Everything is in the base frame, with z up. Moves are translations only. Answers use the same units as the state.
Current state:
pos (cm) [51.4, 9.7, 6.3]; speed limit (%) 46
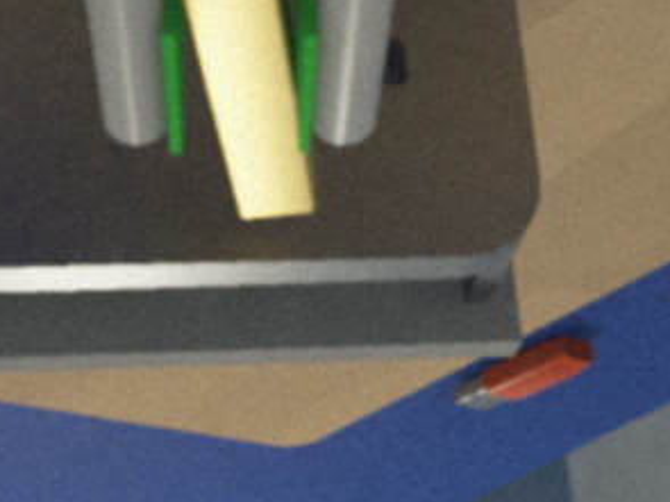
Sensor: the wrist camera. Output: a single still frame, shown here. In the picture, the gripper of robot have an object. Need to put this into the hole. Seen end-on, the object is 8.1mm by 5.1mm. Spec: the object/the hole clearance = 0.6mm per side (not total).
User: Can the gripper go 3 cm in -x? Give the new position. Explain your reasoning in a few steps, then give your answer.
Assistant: Now at [51.4, 9.7, 6.3]
Move by [-3.0, 0.0, 0.0]
x: 51.4 - 3.0 = 48.4
y: 9.7 + 0.0 = 9.7
z: 6.3 + 0.0 = 6.3
Answer: [48.4, 9.7, 6.3]
